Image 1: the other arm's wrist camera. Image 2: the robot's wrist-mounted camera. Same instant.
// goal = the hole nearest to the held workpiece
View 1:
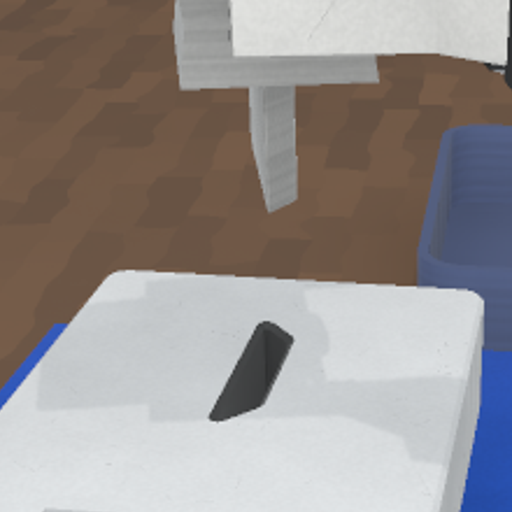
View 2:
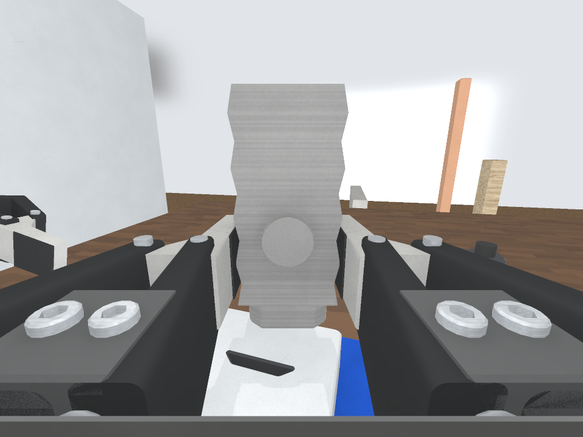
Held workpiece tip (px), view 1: (274, 176)
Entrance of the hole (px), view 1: (257, 369)
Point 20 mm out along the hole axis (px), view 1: (251, 251)
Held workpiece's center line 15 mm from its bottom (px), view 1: (271, 83)
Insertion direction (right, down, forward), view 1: [0.00, 0.86, 0.51]
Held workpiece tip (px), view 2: (287, 324)
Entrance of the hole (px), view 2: (257, 363)
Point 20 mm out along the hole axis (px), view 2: (255, 329)
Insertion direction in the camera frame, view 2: [0.00, 0.97, 0.25]
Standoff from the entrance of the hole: 26.5 mm
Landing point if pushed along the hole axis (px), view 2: (287, 372)
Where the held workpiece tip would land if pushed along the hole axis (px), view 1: (280, 328)
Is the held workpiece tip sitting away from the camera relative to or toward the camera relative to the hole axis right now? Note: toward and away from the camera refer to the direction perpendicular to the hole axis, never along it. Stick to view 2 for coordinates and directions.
Toward
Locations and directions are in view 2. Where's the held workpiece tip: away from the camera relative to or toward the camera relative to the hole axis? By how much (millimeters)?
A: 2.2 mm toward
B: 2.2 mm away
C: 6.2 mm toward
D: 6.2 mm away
C
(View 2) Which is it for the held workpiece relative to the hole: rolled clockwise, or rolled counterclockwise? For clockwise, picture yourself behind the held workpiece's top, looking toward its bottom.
Counterclockwise
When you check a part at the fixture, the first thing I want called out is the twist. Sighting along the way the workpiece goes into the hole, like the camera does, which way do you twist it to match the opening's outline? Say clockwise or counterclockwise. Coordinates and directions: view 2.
clockwise
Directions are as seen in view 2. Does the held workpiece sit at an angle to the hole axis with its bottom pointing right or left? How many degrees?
0°
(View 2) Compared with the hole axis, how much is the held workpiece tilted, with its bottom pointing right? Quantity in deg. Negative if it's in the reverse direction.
0
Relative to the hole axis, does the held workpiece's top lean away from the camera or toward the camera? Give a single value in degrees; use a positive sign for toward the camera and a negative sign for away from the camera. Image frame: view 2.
0
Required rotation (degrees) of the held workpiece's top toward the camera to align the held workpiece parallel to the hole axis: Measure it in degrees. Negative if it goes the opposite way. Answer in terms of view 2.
0
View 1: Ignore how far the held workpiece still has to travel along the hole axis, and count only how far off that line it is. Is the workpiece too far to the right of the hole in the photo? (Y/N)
Y
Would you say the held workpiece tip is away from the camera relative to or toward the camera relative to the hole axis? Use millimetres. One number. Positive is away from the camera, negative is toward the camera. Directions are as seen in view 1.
15.4
